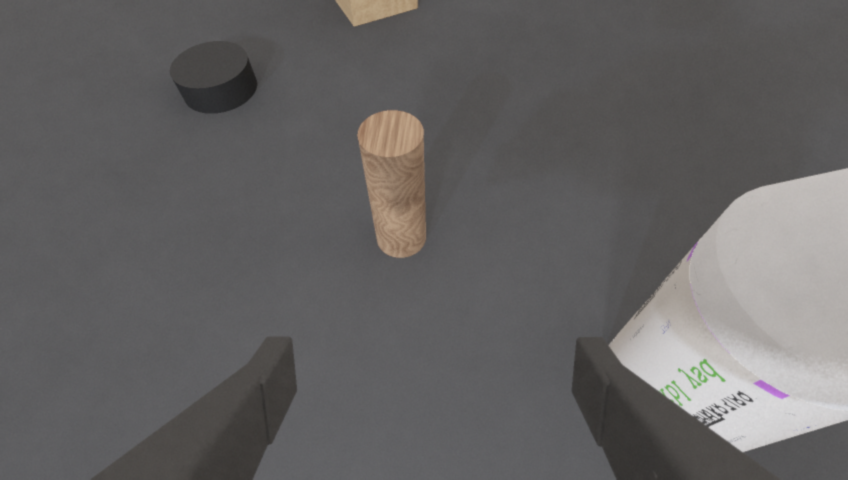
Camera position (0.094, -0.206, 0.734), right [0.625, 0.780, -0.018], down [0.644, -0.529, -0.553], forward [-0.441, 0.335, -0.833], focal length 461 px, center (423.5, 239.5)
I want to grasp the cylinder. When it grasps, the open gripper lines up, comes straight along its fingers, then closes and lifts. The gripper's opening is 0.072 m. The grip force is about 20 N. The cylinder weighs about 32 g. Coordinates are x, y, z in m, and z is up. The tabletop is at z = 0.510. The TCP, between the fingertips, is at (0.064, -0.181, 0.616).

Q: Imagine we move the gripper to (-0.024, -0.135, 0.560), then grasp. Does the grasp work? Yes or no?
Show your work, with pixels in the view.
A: Open fingertips: (315, 203) and (466, 203)
Their height above the table: 0.050 m
Way in: clear.
The fingers overlap it by 0.005 m from their tips.
They meet a corner or a slope.
That's too steep for friction to hold.
Answer: No
